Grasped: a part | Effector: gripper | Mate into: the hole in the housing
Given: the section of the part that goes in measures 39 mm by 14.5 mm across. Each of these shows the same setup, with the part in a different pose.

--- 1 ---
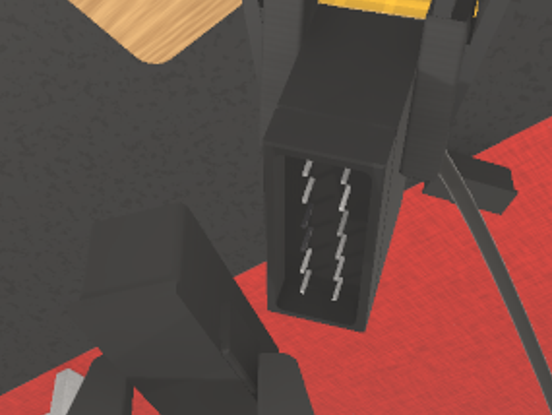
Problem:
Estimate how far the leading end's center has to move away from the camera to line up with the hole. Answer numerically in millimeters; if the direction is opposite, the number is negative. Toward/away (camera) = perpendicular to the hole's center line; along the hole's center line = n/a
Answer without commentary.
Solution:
2.2

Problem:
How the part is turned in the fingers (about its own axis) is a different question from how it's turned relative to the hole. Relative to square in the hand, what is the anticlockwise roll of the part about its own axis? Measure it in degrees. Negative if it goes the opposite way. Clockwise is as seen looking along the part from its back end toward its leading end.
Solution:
18.9

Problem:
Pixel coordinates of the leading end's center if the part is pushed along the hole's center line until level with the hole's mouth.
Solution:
[229, 205]

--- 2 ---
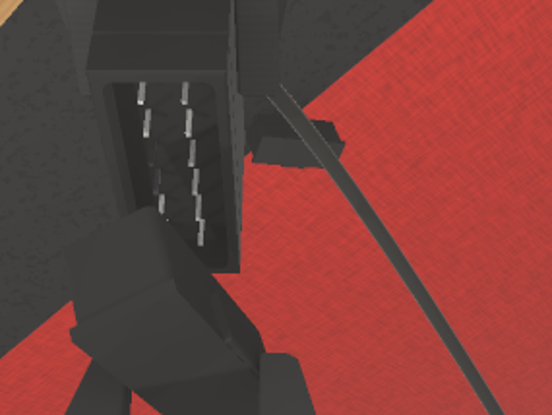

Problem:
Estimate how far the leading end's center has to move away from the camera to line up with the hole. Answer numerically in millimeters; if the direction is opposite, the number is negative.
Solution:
-9.5

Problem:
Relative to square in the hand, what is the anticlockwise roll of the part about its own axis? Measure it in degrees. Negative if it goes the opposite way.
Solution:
21.3

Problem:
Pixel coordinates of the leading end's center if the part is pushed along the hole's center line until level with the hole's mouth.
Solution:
[176, 228]

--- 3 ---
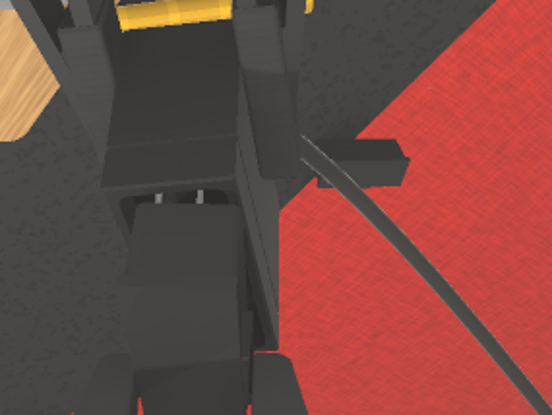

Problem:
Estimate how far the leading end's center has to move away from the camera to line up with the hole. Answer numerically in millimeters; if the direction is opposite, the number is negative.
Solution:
0.0

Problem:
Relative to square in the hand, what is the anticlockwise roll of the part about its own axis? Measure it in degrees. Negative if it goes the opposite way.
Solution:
-0.1

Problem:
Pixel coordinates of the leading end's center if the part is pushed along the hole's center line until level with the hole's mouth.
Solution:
[200, 280]

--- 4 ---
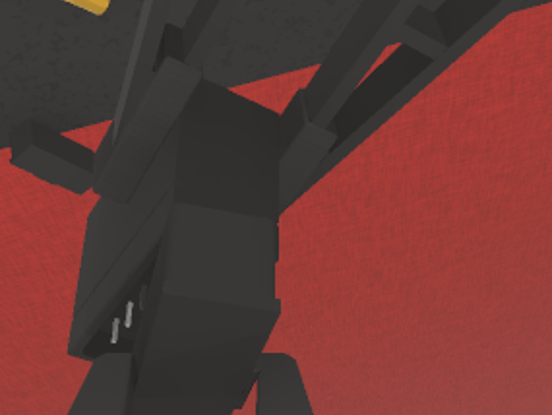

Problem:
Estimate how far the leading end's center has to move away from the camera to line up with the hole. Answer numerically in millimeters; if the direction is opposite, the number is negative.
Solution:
15.3

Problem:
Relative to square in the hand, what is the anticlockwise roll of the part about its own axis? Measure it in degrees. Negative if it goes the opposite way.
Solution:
-15.8

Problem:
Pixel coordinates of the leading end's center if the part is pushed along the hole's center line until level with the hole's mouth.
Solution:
[199, 258]

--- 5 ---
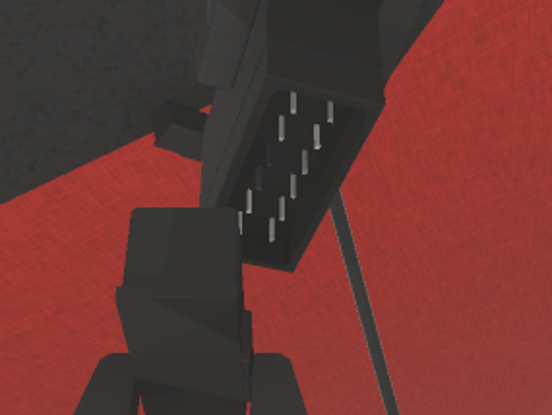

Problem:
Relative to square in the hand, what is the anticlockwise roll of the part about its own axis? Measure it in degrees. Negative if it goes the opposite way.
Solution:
0.0

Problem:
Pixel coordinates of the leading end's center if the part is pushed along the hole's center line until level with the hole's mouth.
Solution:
[202, 184]

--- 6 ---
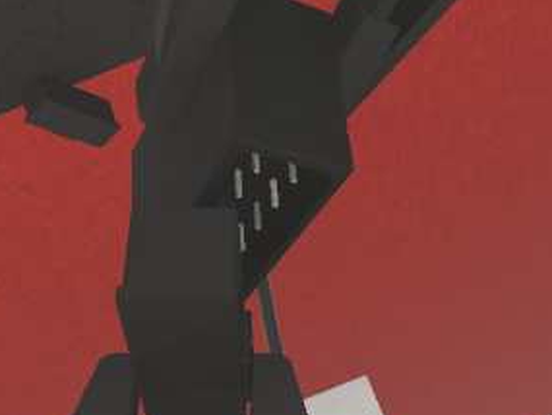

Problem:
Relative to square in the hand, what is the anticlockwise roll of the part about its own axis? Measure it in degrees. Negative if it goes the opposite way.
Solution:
0.0

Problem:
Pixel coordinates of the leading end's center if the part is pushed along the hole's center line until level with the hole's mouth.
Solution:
[193, 244]

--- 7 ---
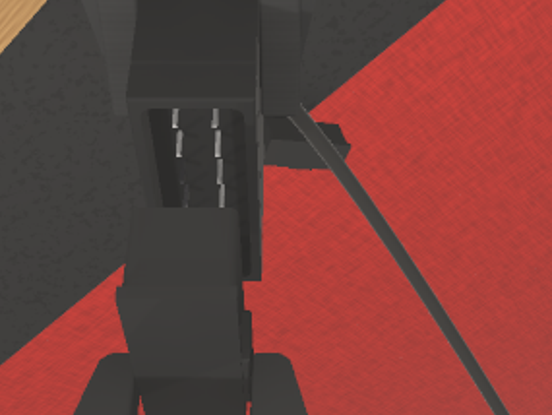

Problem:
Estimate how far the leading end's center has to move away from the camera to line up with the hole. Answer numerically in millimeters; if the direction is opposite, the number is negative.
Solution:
0.0

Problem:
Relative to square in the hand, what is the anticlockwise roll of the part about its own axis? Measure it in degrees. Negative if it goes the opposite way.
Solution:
0.0

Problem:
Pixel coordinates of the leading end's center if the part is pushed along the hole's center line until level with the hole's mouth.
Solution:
[201, 202]

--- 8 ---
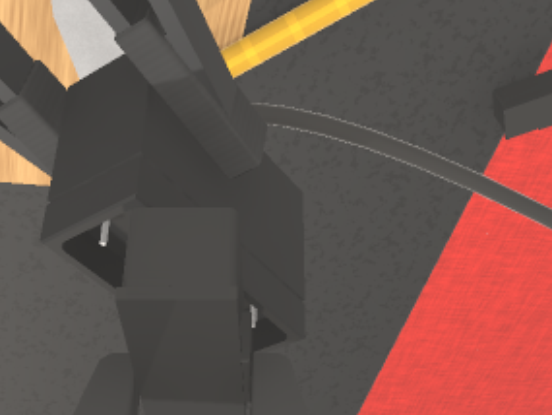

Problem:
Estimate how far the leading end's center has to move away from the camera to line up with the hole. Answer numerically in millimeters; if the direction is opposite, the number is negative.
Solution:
5.3

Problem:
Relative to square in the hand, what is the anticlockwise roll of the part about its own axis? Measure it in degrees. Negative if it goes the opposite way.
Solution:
0.0

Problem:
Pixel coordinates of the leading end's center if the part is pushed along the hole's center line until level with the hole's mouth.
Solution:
[196, 276]
